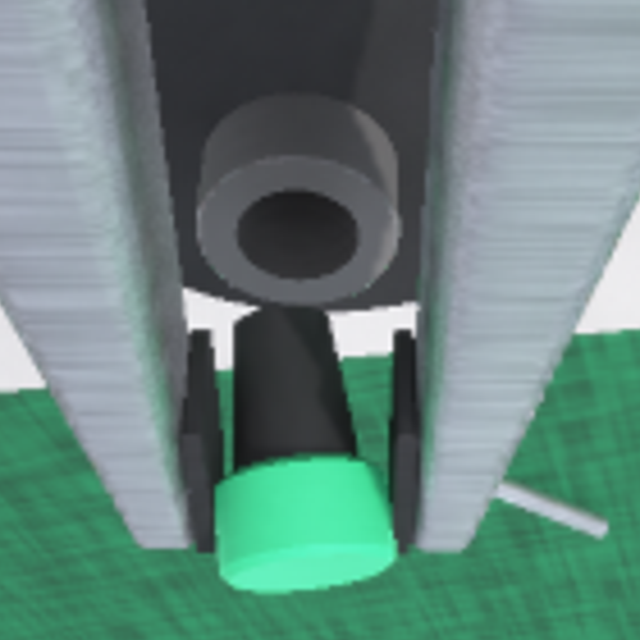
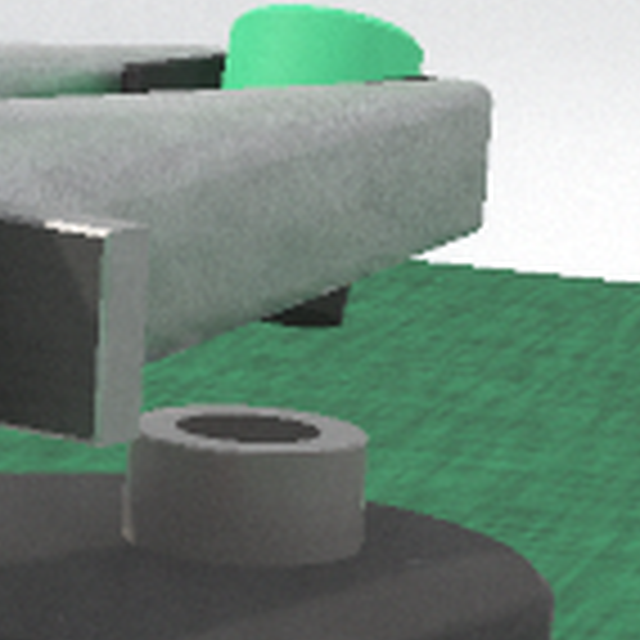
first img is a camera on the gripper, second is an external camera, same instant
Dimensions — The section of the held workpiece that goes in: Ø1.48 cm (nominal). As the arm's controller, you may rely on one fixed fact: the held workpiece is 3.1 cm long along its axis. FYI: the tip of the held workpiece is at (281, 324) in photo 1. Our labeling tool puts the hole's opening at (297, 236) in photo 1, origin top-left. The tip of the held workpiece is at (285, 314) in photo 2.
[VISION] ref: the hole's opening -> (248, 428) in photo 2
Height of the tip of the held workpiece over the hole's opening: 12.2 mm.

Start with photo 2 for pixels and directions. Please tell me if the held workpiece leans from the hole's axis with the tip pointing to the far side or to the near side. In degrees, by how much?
21° to the near side
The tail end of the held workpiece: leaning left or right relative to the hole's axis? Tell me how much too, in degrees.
5° right
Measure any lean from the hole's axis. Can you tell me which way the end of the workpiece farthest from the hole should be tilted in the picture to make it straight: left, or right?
Left
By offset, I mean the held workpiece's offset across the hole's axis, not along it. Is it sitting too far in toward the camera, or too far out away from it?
Too far out away from it
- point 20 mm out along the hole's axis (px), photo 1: (293, 356)
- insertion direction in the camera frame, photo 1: [-0.01, -0.80, 0.60]
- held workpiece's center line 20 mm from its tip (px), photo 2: (313, 133)
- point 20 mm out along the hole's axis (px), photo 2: (259, 243)
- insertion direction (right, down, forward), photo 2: [-0.06, 0.96, 0.26]
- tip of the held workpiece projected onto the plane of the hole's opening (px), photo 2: (278, 427)
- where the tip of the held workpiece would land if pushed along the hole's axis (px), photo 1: (284, 254)
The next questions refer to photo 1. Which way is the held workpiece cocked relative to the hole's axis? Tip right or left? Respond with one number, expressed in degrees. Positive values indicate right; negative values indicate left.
-8
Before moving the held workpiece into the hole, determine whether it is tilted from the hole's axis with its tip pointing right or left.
left
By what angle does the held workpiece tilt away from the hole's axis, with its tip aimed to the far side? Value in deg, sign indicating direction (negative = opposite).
-20
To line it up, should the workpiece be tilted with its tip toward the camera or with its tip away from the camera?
Tilt it 20° with its tip away from the camera.
